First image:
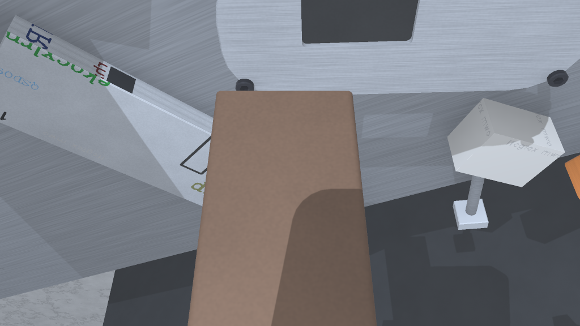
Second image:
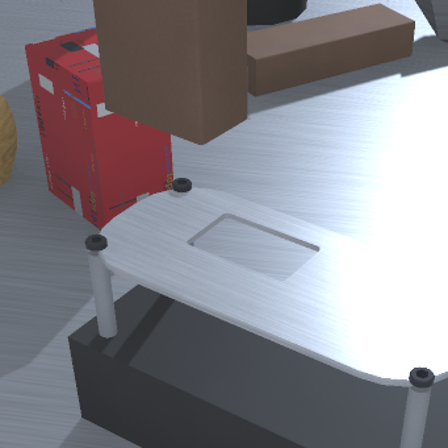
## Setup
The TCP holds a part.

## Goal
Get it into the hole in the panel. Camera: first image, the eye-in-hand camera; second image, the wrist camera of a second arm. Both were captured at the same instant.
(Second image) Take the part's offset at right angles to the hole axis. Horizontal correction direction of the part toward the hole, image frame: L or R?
R
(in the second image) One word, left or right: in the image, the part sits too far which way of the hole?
left
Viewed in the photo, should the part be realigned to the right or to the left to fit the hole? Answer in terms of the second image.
Right
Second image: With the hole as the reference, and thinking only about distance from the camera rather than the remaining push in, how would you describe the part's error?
Further from the camera than the target
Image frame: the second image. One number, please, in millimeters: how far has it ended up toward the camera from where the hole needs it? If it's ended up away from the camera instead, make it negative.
-9 mm
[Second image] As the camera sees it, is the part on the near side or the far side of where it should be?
the far side
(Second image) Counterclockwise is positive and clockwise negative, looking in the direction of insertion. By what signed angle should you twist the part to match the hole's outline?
+2.1°
